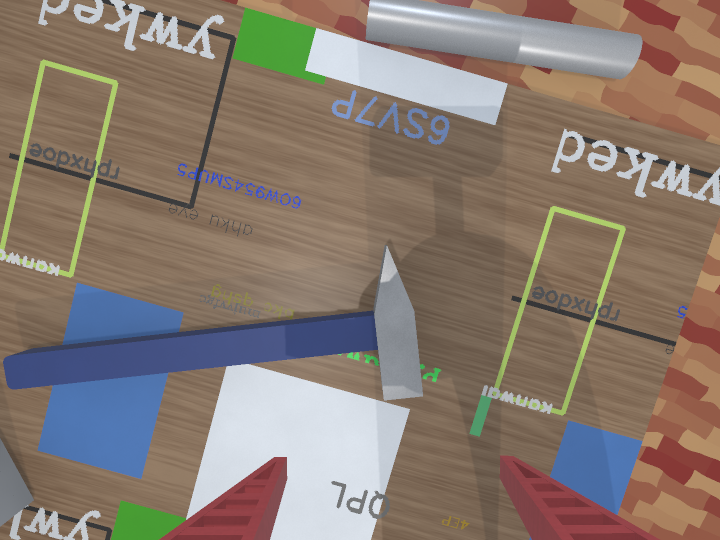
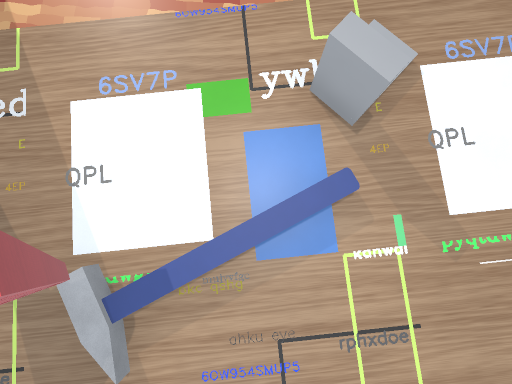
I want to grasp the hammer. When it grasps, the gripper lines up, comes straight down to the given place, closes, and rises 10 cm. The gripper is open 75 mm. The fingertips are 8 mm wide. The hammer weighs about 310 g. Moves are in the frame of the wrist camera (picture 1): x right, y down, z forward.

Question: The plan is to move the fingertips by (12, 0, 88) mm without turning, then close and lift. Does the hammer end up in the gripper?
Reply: Yes.
